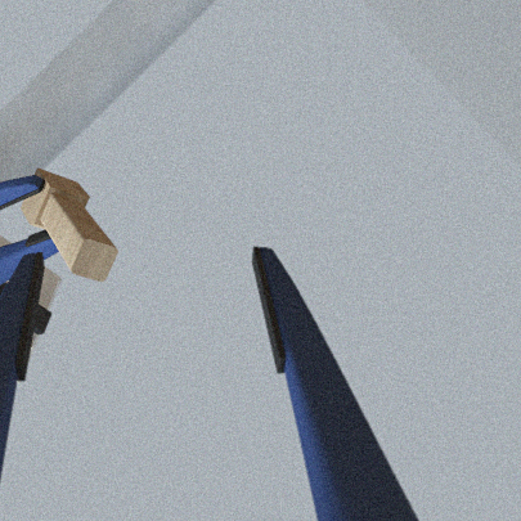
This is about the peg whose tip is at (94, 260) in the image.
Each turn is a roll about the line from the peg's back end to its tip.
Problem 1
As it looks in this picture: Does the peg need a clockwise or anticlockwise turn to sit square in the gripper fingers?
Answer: Clockwise
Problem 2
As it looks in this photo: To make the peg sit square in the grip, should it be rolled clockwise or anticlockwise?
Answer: Clockwise
